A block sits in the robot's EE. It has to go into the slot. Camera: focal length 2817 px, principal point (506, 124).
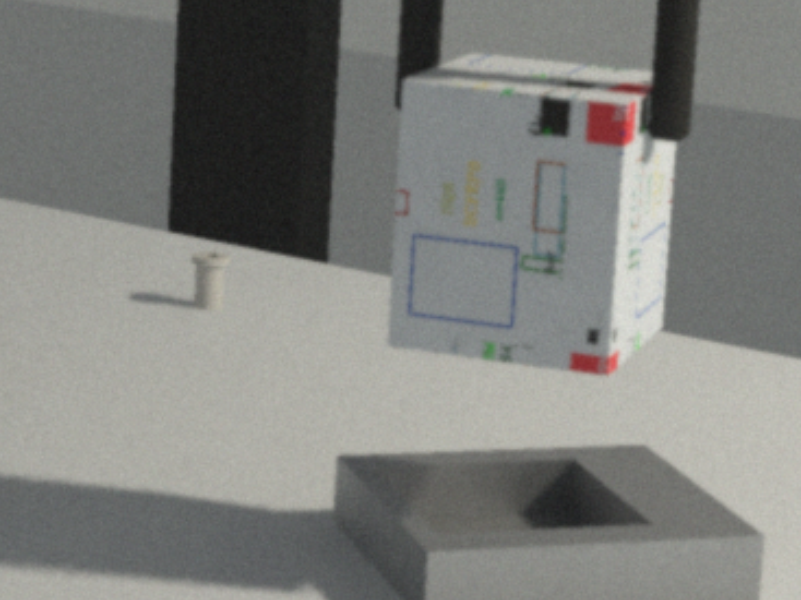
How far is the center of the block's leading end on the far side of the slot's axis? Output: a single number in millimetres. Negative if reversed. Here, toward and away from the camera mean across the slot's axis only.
-5.5
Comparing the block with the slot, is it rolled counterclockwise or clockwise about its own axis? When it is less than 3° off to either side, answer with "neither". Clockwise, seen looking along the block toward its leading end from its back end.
clockwise
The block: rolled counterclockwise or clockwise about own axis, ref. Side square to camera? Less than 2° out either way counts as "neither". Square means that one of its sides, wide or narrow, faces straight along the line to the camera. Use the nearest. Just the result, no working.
clockwise
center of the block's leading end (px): (528, 336)
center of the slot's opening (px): (509, 494)
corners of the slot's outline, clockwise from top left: (371, 466), (573, 459), (652, 524), (437, 534)
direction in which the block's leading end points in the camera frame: [-0.06, 0.98, 0.17]
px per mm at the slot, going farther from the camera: 1.3
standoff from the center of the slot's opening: 39.6 mm
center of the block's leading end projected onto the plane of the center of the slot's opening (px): (517, 502)
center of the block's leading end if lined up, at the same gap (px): (519, 330)
